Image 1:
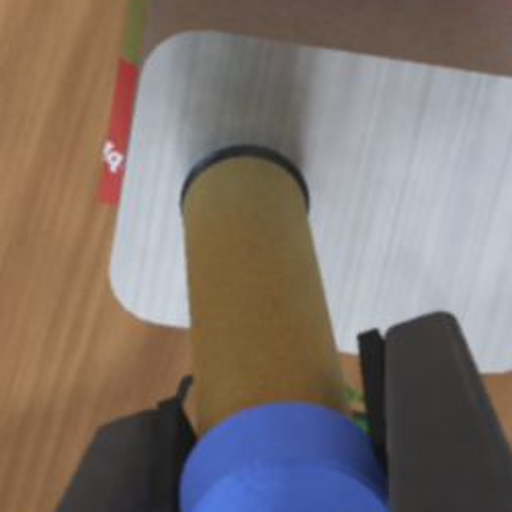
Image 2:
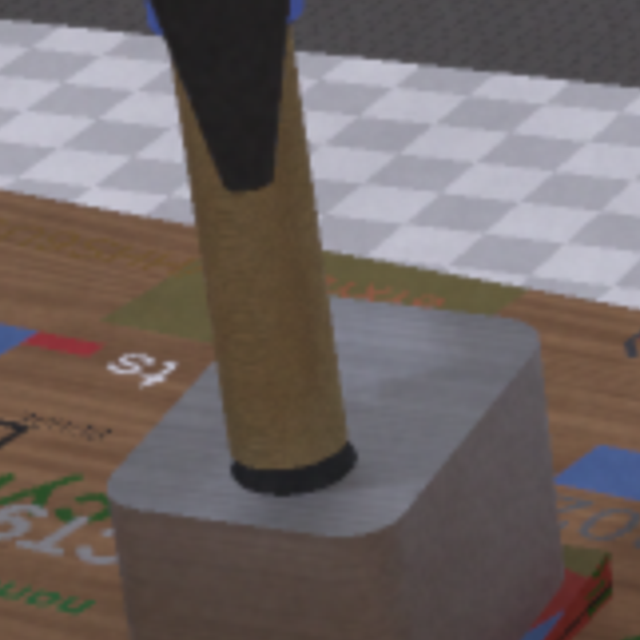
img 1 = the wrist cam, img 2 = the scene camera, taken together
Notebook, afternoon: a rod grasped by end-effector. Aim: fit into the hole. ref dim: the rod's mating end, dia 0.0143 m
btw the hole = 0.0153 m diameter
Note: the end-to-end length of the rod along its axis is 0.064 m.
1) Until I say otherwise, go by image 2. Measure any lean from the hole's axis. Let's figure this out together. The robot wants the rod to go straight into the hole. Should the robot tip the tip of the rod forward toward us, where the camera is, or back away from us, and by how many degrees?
Back away from us, 4 degrees.
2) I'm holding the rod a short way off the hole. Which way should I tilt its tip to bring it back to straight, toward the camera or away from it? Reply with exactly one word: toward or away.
away
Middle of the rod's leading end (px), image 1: (243, 213)
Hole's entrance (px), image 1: (244, 203)
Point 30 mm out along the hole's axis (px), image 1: (246, 337)
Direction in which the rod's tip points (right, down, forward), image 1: [-0.01, -0.43, 0.90]
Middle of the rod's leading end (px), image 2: (288, 442)
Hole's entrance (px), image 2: (293, 463)
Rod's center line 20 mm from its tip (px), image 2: (266, 291)
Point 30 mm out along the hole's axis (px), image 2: (263, 243)
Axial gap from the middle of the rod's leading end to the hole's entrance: 3.0 mm
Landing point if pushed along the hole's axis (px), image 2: (291, 463)
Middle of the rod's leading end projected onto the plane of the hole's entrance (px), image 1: (243, 201)
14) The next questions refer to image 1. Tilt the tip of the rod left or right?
Right
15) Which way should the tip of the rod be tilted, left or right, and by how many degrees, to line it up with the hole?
Right, 3 degrees
